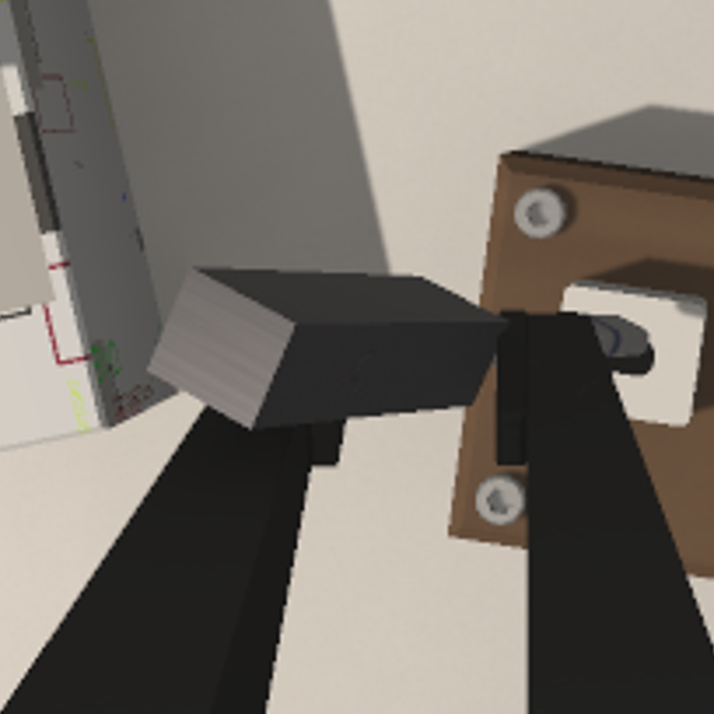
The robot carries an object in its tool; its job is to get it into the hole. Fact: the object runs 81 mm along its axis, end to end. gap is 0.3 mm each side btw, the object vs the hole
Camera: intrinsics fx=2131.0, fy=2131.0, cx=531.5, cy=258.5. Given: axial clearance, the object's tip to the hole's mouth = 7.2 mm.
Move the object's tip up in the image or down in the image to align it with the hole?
down

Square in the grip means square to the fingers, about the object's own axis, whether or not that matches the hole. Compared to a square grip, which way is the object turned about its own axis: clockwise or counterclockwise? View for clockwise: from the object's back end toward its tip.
clockwise

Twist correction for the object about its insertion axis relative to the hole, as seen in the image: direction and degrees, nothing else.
counterclockwise 16°

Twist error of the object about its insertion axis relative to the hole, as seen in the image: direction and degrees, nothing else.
clockwise 16°

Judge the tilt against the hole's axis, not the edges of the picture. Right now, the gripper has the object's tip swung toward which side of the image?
Right

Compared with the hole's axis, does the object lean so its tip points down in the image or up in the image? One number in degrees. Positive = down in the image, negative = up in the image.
6

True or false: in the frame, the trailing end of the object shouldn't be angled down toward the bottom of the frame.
False

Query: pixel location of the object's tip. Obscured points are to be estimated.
[627, 335]

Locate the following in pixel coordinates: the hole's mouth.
[626, 355]

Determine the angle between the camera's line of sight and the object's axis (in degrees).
19°

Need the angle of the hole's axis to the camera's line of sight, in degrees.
8°

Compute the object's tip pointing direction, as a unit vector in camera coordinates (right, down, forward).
[0.37, 0.02, 0.93]

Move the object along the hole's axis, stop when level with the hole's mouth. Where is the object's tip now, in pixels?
[632, 327]
